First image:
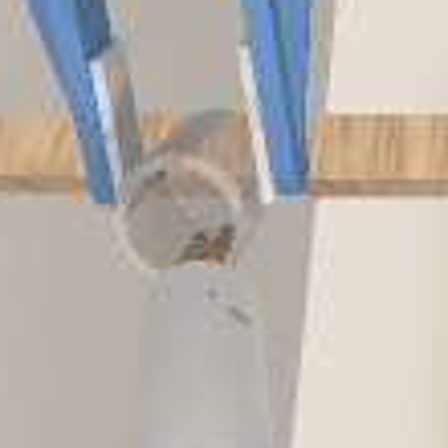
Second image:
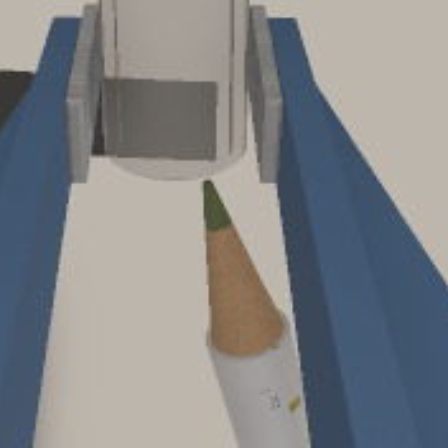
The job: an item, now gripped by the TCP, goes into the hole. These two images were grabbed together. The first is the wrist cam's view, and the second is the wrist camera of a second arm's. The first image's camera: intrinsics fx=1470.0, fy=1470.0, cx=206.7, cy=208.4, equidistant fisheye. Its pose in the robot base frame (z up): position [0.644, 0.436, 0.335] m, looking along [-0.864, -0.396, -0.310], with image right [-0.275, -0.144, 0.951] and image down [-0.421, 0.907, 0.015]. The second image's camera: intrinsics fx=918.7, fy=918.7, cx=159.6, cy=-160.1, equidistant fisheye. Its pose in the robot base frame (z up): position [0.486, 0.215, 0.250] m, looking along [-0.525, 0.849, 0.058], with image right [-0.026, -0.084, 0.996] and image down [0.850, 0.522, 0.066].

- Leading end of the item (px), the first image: x=200, y=236
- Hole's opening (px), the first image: x=179, y=222
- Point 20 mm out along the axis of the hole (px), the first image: x=145, y=264
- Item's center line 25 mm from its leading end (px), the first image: x=200, y=295
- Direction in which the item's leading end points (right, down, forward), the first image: [-0.01, -0.28, 0.96]
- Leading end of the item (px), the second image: x=207, y=182
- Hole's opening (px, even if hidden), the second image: x=175, y=146
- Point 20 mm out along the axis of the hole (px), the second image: x=177, y=253
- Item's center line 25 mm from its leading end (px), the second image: x=239, y=301
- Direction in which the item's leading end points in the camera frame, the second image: [-0.23, -0.95, -0.19]
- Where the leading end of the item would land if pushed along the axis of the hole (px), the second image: x=207, y=144
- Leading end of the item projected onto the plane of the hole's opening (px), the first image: x=210, y=223

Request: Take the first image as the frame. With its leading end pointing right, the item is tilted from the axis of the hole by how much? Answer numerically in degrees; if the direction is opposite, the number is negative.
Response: -13

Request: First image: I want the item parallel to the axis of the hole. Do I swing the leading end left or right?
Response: Right
